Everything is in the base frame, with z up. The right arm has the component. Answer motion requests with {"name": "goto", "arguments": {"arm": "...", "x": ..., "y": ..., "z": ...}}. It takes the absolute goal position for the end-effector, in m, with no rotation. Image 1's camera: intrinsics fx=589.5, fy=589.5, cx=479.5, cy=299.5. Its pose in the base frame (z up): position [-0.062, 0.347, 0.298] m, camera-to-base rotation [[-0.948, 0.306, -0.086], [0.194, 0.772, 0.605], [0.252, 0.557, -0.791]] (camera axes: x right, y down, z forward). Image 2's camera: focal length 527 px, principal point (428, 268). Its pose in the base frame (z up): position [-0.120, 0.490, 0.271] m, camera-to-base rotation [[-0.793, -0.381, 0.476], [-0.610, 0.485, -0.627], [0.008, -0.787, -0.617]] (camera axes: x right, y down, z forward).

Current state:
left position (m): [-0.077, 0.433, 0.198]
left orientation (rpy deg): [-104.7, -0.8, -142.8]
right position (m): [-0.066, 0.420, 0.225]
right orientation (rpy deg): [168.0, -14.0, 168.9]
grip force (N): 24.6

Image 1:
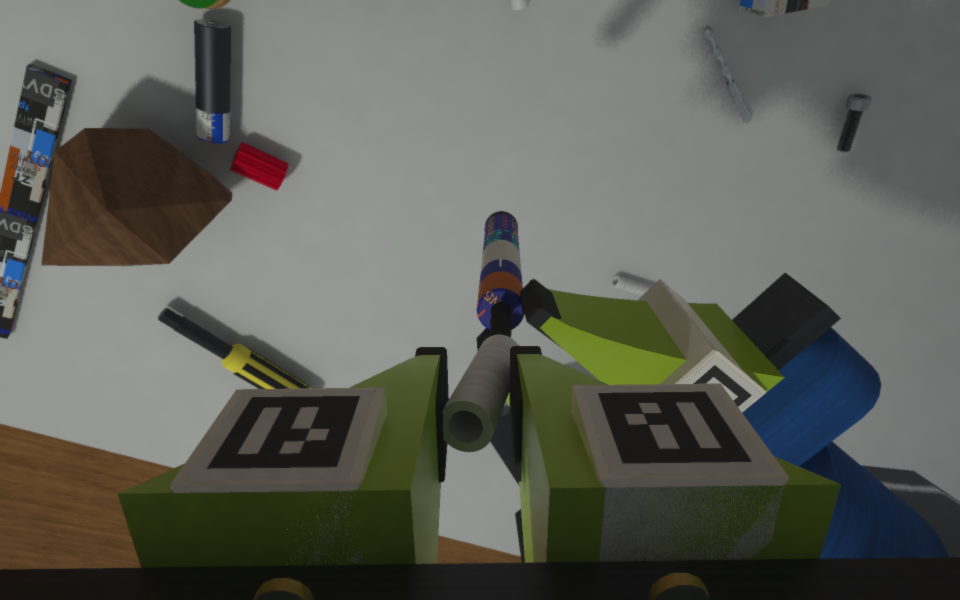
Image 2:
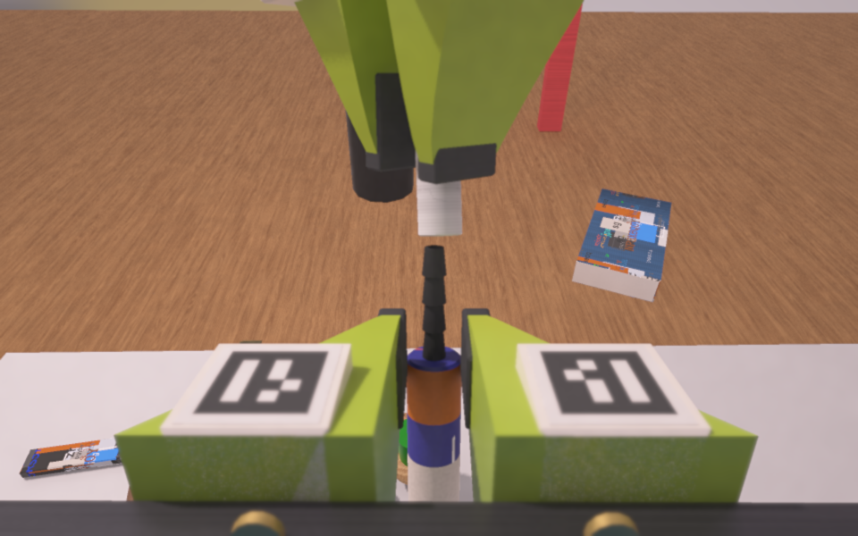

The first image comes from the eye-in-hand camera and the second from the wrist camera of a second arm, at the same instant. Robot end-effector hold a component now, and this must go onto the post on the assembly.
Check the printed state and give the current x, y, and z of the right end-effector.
[-0.066, 0.420, 0.225]
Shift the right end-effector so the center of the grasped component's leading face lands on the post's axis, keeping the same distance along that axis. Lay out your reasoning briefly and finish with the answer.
Now at [-0.066, 0.420, 0.225]
Move by [0.000, 0.001, 0.000]
x: -0.066 + 0.000 = -0.066
y: 0.420 + 0.001 = 0.421
z: 0.225 + 0.000 = 0.225
Answer: {"name": "goto", "arguments": {"arm": "right", "x": -0.066, "y": 0.421, "z": 0.225}}
